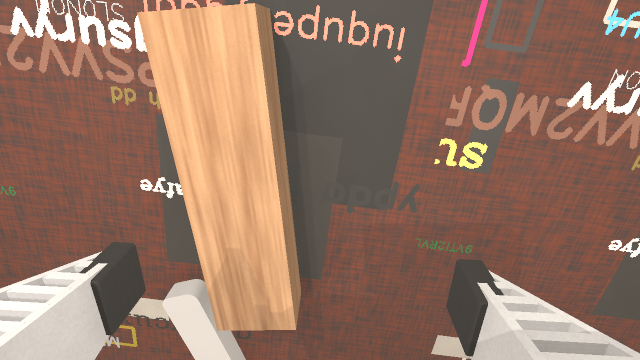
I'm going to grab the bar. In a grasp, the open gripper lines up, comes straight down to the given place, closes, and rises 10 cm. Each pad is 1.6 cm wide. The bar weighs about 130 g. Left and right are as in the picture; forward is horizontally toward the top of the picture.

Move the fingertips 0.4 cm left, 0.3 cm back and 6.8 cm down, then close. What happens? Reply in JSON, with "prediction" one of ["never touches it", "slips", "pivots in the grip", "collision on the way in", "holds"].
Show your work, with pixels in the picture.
Open fingertips: (207, 185) and (398, 193)
Their height above the table: 1.6 cm
Way in: a finger hits the bar at (193, 180).
Answer: {"prediction": "collision on the way in"}
